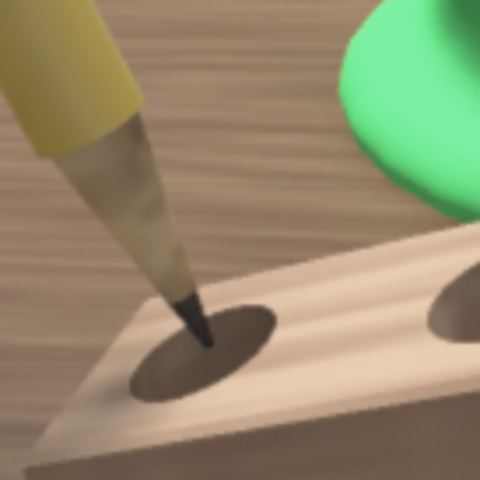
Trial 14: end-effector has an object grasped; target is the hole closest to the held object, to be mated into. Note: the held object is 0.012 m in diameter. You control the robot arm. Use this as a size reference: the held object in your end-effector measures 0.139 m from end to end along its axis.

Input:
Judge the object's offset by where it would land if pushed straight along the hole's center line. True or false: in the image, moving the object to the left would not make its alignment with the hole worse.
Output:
True
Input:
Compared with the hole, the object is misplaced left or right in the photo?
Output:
Right
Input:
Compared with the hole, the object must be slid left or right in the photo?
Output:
Left
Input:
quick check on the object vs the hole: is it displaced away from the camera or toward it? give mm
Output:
toward the camera, 2.5 mm
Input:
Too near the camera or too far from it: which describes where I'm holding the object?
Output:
Too near the camera.
